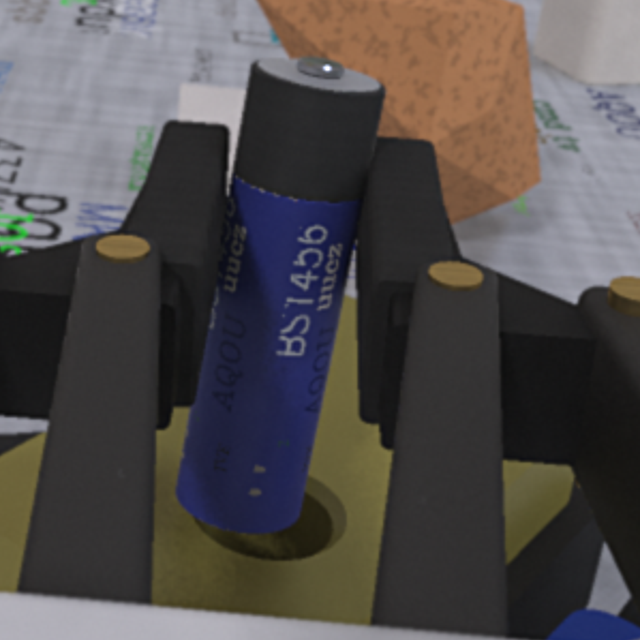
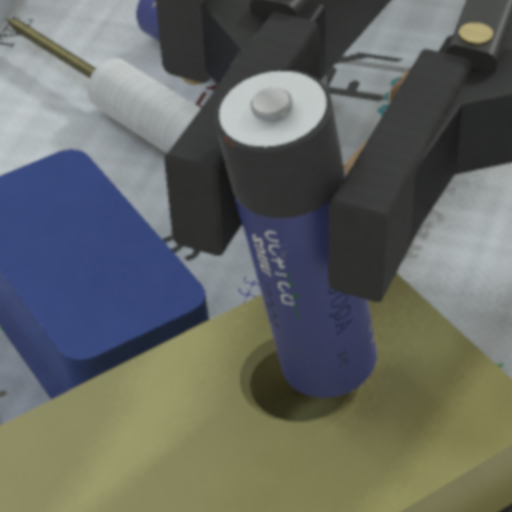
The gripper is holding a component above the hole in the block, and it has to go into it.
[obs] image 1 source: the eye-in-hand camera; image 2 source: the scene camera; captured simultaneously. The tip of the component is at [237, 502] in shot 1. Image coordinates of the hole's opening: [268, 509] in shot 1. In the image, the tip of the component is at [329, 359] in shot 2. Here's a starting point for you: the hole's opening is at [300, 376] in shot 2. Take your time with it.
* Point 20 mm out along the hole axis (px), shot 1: [289, 359]
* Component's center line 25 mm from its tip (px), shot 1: [276, 297]
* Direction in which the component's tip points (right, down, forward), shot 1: [-0.17, 0.95, 0.26]
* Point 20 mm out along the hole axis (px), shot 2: [292, 279]
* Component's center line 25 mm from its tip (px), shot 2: [304, 247]
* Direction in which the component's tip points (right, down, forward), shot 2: [0.13, 0.60, 0.79]
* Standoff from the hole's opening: 2.3 mm
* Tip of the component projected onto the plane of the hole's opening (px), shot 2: [330, 370]
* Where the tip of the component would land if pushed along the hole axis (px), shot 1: [235, 519]
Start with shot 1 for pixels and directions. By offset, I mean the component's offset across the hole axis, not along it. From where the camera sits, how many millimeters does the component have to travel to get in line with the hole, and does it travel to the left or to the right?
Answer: 3.7 mm, to the right
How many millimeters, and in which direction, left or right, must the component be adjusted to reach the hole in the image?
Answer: 3.7 mm, right
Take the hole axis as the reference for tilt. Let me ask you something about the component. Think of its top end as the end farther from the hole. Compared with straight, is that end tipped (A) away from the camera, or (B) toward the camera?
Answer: A
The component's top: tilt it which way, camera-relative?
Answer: Toward the camera.
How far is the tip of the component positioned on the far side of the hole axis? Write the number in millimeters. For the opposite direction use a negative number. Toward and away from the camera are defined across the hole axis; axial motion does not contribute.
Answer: -2.7
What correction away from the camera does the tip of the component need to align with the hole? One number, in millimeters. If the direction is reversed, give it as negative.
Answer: +2.7
